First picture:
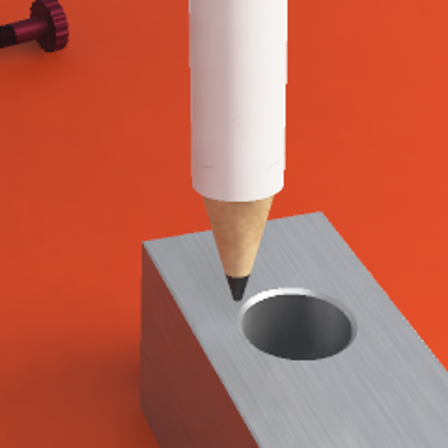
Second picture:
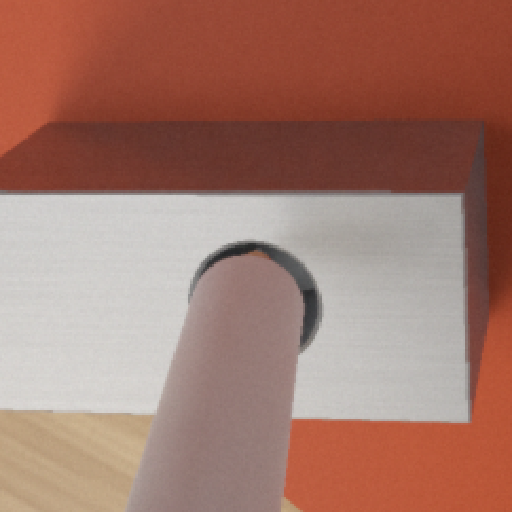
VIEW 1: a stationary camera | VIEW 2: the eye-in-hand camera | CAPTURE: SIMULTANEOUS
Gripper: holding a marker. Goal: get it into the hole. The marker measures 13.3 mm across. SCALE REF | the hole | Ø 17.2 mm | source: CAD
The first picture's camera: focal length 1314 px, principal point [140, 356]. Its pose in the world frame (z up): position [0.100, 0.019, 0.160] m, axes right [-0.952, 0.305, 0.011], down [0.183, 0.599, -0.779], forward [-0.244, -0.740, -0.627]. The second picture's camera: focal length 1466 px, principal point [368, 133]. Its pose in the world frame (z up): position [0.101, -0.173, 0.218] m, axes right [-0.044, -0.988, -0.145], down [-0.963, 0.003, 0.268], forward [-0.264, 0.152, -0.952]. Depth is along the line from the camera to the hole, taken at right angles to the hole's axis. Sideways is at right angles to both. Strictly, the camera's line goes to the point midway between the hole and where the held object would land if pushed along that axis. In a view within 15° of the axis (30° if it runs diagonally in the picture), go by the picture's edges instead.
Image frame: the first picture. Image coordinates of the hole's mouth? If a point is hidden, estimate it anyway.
[297, 323]
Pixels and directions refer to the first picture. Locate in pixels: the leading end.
[237, 299]
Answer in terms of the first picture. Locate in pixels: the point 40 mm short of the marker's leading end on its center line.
[238, 41]
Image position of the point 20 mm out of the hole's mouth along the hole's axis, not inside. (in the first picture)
[309, 213]
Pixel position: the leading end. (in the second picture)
[258, 252]
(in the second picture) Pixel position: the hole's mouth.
[255, 304]
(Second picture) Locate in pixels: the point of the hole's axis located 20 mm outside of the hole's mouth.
[219, 366]
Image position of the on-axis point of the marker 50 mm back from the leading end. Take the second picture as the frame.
[222, 427]
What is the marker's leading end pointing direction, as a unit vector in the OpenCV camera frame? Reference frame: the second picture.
[0.00, -0.26, 0.97]
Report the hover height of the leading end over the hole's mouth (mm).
5 mm
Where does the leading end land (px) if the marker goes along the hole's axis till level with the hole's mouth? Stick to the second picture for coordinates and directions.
[267, 240]
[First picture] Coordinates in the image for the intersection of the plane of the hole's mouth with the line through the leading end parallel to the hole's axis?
[235, 325]
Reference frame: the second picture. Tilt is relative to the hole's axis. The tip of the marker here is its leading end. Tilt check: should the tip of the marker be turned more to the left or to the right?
right
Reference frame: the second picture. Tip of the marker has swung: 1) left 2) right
1
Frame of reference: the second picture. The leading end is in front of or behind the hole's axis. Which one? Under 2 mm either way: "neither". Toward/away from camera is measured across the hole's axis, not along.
In front
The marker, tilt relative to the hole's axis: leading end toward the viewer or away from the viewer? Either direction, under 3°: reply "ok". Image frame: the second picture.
Away
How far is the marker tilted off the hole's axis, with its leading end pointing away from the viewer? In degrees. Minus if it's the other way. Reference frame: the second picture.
5
